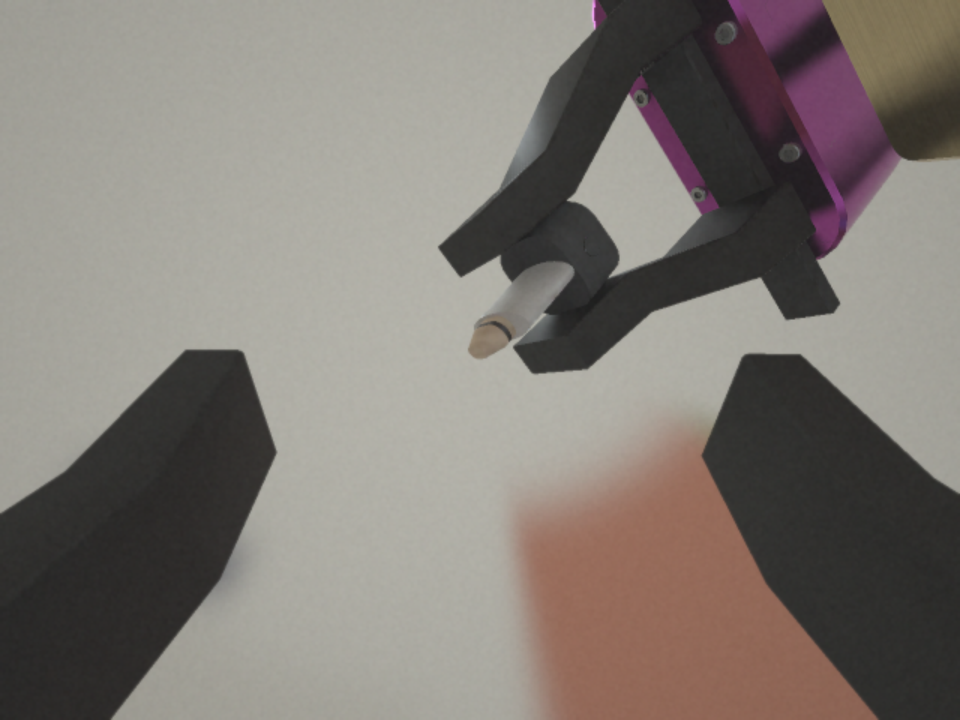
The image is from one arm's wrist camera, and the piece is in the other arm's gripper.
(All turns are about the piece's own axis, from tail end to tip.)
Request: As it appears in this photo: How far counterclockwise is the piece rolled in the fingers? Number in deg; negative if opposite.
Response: -2
